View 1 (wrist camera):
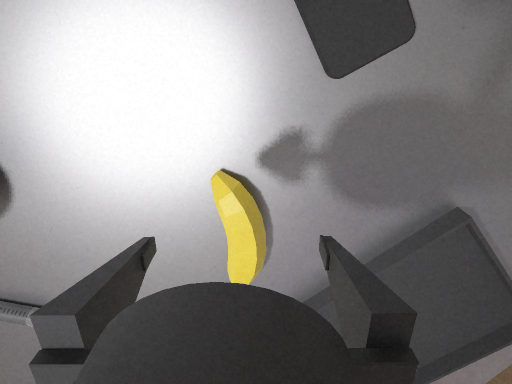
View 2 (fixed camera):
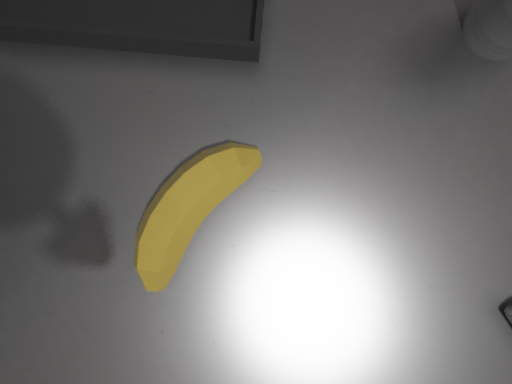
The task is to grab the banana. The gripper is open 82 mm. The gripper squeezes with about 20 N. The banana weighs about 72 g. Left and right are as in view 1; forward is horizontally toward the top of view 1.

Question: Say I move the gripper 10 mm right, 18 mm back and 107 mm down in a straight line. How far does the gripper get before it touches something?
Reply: All the way
